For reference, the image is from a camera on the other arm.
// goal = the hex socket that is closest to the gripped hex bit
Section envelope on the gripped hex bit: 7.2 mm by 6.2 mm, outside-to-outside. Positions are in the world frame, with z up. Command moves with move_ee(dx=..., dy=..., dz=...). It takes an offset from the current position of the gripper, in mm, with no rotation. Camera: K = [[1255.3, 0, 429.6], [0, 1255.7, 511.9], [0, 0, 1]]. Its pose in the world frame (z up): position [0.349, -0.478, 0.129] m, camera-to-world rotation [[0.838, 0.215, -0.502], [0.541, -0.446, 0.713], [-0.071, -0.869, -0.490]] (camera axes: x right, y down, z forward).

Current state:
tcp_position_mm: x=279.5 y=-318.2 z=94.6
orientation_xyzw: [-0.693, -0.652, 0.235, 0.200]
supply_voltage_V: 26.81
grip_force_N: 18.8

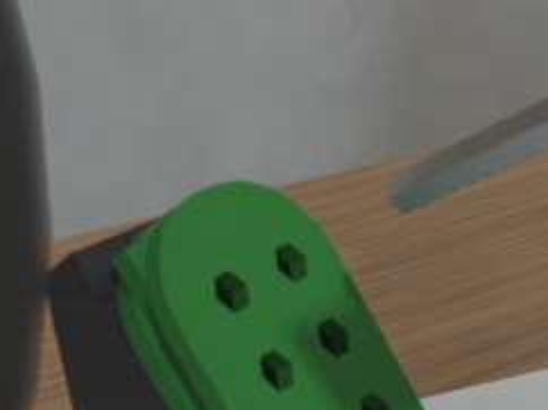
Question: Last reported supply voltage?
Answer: 26.81 V
